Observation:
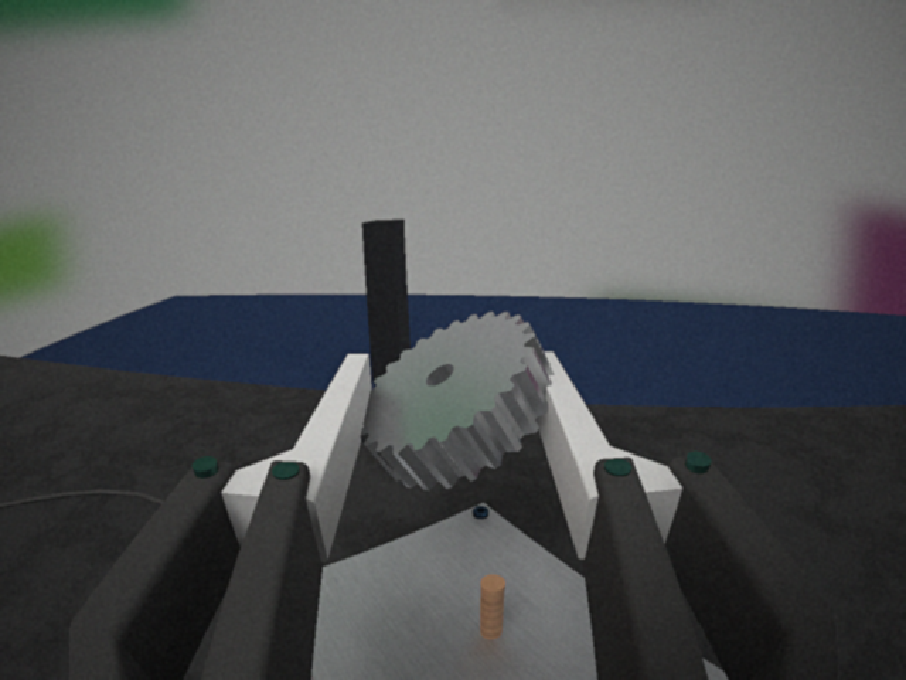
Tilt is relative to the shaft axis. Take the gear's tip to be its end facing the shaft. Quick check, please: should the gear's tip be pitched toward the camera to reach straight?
Yes

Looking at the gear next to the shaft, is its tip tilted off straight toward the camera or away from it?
Its tip is tilted off away from the camera.

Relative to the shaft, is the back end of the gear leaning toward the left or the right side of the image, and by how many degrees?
Toward the left side, 27 degrees

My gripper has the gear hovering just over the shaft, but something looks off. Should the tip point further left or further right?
Further left.

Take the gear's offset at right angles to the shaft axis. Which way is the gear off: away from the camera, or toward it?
away

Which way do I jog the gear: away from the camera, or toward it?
toward

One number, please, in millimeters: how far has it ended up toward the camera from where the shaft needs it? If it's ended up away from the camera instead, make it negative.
-21.5 mm

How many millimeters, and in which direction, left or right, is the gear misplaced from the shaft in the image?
7.1 mm, left

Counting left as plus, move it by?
-7.1 mm
